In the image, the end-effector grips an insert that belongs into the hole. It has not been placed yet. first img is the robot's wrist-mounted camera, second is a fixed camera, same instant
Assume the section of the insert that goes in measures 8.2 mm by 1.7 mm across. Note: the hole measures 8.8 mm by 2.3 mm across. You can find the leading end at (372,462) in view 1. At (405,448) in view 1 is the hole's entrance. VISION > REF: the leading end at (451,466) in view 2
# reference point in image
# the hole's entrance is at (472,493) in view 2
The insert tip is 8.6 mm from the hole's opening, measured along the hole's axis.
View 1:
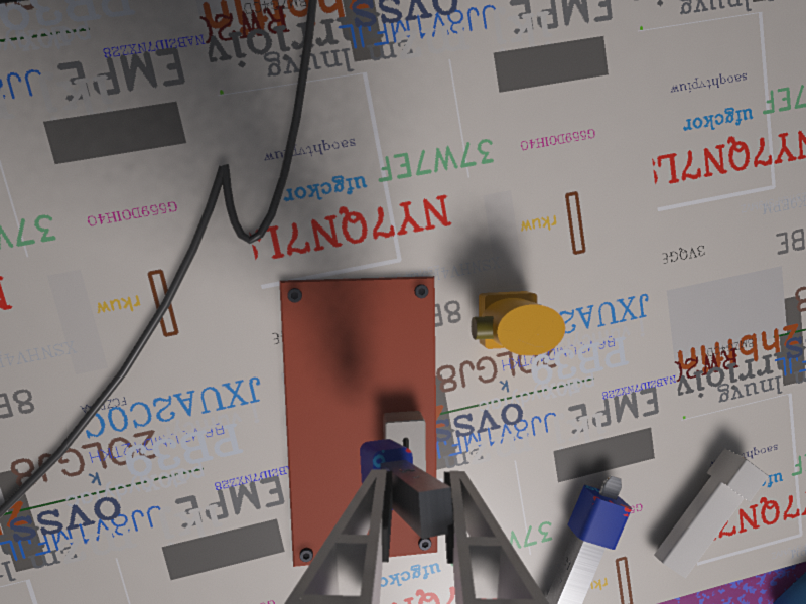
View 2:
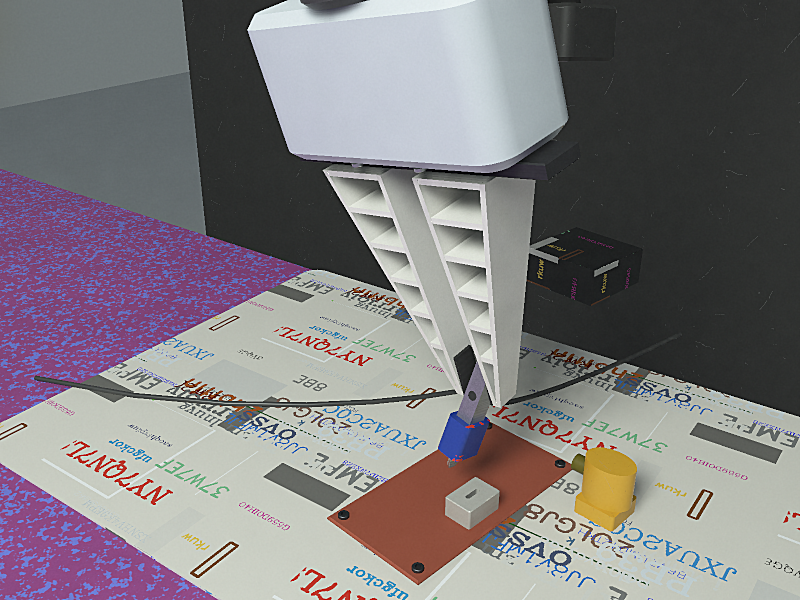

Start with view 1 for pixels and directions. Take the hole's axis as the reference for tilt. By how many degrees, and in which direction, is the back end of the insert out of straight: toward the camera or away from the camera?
10.8°, toward the camera
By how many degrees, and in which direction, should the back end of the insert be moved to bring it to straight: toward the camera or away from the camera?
10.8°, away from the camera
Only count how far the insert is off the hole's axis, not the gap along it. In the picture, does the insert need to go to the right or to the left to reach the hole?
It needs to go to the right.
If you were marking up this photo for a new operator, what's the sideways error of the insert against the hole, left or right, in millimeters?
Left, 12.8 mm
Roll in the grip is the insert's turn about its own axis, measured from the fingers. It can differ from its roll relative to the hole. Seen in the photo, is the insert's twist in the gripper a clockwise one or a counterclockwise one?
It's a counterclockwise twist.
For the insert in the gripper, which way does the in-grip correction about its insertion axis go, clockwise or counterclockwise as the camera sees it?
clockwise
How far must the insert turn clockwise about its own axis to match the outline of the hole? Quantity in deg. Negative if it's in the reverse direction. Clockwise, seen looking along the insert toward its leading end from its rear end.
0.0
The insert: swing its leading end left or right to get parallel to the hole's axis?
Right
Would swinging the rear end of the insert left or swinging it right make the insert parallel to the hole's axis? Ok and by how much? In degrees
Left, 12.5 degrees
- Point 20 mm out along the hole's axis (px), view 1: (414,473)
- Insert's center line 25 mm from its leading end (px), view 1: (392,477)
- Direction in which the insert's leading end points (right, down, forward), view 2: [-0.28, 0.88, 0.38]
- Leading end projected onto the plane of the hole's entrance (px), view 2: (451,481)
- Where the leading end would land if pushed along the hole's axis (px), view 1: (371,452)
